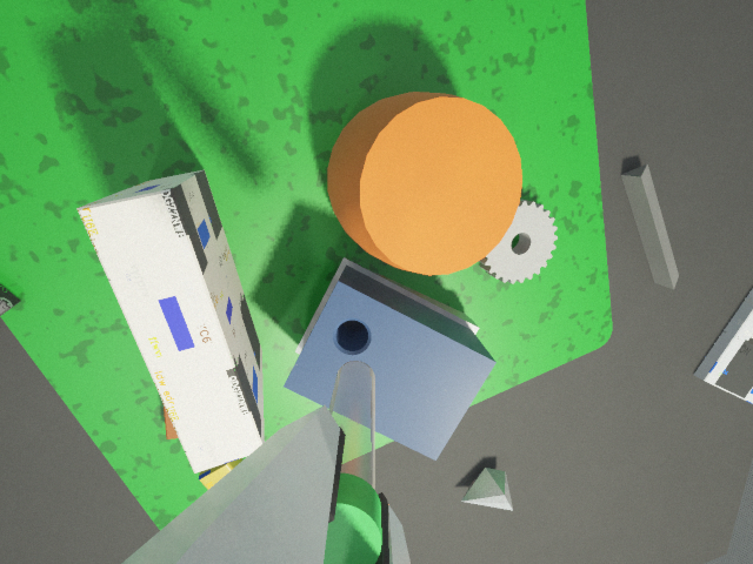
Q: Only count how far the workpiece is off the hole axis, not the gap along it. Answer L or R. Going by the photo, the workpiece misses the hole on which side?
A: R
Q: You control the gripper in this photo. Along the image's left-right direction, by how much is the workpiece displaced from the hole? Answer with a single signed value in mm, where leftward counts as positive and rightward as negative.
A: -3.2 mm
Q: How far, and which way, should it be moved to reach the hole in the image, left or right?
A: 3.2 mm left
